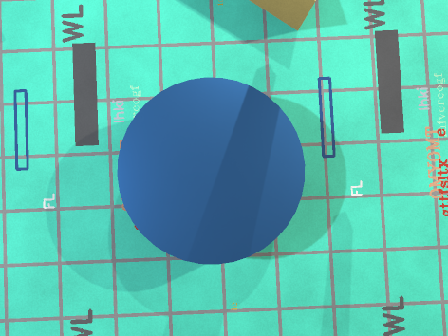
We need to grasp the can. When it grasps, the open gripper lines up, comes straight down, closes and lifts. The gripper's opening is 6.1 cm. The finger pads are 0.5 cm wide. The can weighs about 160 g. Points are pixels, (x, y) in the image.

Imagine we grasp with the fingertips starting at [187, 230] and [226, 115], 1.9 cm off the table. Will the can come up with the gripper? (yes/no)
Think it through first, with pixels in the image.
Way in: a finger hits the can at [190, 238].
Answer: no
